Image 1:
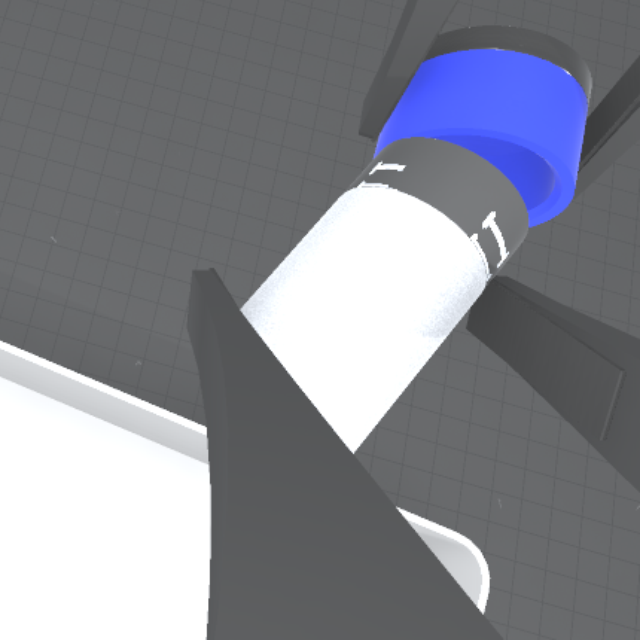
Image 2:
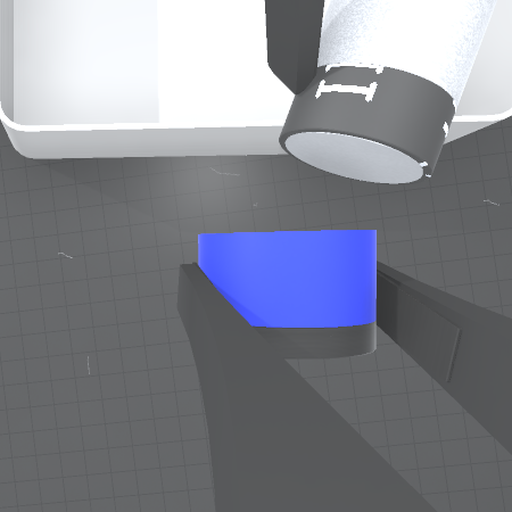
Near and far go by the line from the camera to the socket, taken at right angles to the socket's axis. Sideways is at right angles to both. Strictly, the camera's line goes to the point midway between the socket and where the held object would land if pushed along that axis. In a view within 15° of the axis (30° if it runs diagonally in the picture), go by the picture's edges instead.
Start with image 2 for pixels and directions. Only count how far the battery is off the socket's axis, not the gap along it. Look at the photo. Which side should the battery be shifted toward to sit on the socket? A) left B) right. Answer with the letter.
A
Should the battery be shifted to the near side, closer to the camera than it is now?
No
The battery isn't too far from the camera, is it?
No, it isn't.
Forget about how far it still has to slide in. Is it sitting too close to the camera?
Yes
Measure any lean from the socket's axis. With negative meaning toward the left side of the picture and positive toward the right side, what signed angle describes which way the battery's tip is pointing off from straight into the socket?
-19°
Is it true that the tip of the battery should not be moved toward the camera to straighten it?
Yes
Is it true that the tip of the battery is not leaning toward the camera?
No
